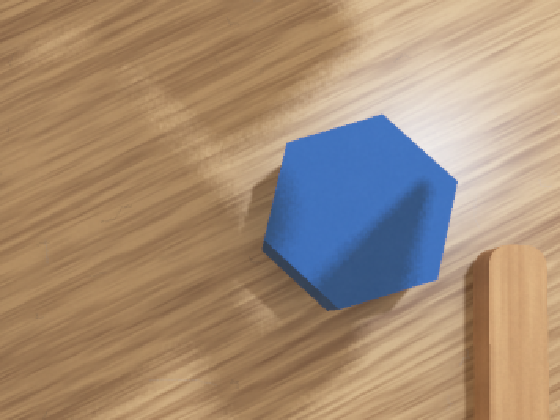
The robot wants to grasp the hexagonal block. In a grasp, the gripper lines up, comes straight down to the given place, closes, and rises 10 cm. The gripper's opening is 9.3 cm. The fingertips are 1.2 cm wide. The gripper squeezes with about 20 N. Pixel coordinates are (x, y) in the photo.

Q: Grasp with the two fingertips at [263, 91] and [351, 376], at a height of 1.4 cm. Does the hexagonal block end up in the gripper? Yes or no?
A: Yes
